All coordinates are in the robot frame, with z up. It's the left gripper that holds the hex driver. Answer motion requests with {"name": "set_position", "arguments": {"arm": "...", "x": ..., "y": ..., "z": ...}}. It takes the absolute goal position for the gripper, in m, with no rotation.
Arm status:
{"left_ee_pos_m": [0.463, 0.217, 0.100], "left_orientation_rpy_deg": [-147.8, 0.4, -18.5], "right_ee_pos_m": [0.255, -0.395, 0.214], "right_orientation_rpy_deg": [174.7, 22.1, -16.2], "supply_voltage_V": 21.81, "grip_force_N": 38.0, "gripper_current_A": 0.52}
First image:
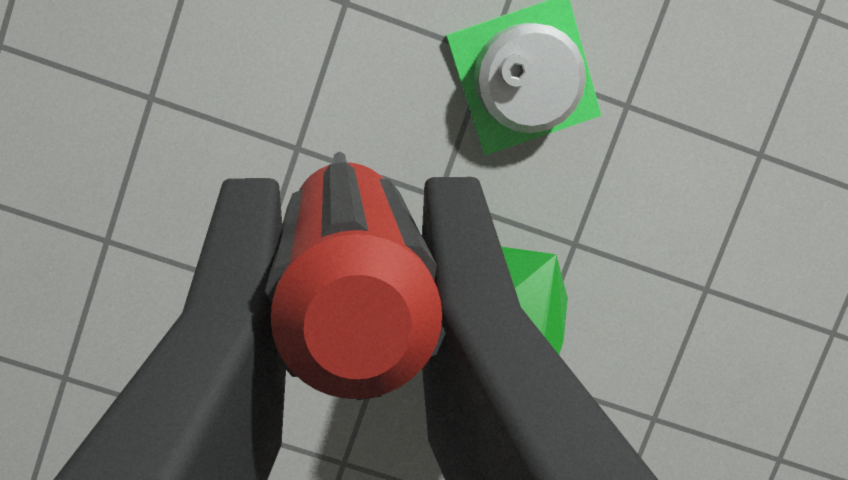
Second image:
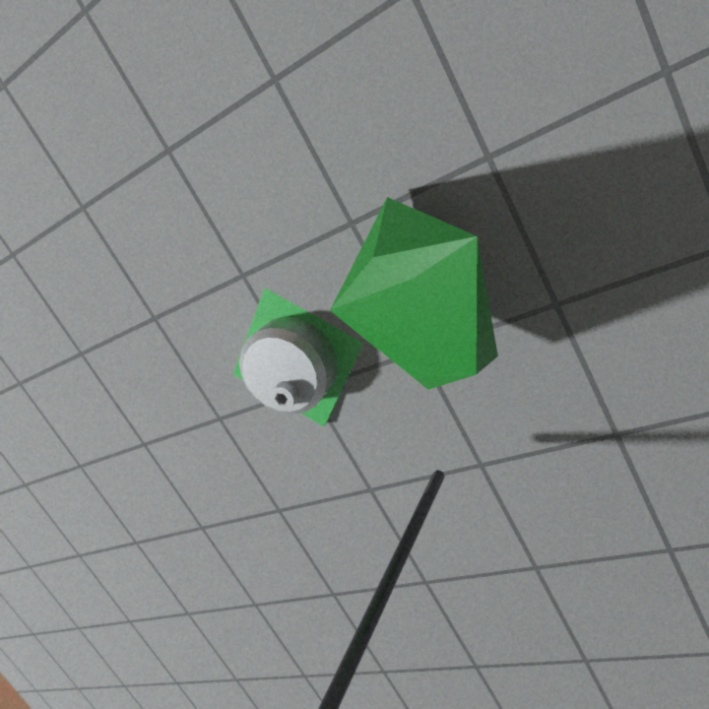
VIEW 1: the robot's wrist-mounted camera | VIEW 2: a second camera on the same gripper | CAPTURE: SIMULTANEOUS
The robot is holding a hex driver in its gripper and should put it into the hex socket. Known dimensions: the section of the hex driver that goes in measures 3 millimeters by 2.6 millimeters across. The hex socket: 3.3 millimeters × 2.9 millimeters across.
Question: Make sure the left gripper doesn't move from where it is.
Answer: {"name": "set_position", "arguments": {"arm": "left", "x": 0.463, "y": 0.217, "z": 0.100}}
